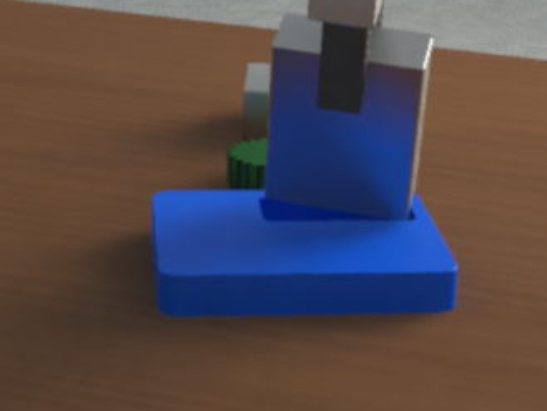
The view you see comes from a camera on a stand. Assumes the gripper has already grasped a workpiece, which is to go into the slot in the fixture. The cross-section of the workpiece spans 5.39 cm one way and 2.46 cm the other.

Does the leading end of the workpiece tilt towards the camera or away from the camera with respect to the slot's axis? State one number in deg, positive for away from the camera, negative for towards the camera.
18
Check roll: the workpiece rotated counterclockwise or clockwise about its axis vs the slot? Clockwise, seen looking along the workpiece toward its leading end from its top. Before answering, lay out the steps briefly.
Across its leading end, its midline runs from (270, 179) to (411, 202)
Matched to the slot, that would run from (268, 192) to (411, 190)
So it's rolled about 17° clockwise
Final answer: Clockwise
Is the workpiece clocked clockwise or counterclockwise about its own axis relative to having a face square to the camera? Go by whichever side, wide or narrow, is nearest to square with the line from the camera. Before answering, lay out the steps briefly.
Across its leading end, its midline runs from (270, 179) to (411, 202)
Square to the camera, that would run from (268, 185) to (412, 197)
So it's rolled about 8° clockwise
Final answer: Clockwise
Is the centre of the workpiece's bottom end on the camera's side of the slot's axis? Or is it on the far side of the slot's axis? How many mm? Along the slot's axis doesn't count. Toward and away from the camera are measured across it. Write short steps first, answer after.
Leading end at (340, 191), slot at (336, 208)
Gap along the axis ≈ 6.9 mm
Pushed straight in, it lands at (339, 208)
Its miss has a component of 0.2 px away from the camera
Scale that way ≈ 0.85 px/mm
Offset = 0.2 / 0.85 = 0.2 mm
Final answer: 0.2 mm to the far side
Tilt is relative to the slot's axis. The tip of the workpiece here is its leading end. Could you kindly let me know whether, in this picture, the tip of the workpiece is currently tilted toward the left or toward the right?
The tip is tilted toward the left.
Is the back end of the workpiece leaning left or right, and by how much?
Right, 2°
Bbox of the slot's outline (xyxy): [257, 196, 417, 221]
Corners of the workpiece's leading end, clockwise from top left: (277, 161), (416, 183), (406, 221), (263, 198)
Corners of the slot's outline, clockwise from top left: (257, 197), (404, 196), (417, 220), (263, 221)
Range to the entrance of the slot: 62.2 cm
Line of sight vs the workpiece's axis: 54°
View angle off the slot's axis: 71°
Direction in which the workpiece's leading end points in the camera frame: [-0.07, 0.80, 0.59]
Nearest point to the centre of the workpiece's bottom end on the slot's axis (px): (337, 191)
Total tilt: 18°
